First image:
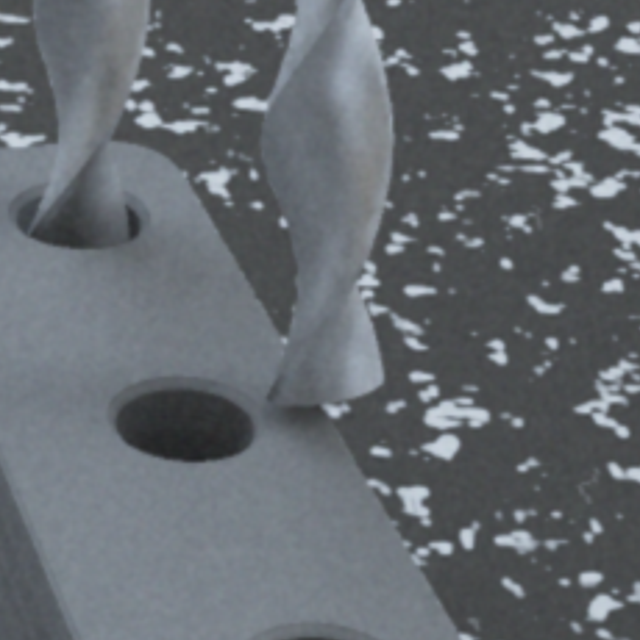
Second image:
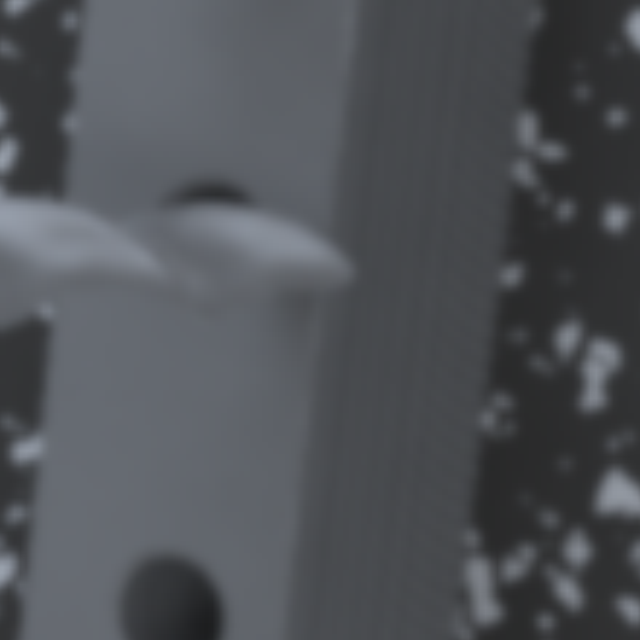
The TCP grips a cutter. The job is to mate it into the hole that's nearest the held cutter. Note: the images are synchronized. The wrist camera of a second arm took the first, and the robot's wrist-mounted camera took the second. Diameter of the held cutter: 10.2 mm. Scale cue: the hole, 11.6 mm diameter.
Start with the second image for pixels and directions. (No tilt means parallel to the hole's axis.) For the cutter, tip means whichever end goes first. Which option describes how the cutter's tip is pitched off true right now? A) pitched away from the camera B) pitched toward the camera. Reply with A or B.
B

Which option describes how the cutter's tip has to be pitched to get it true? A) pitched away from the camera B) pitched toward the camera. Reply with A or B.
A

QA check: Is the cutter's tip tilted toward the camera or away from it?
The tip is tilted 7° toward the camera.

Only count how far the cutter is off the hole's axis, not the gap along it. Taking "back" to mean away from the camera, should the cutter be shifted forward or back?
back

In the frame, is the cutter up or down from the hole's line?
It's down from the line in the frame.
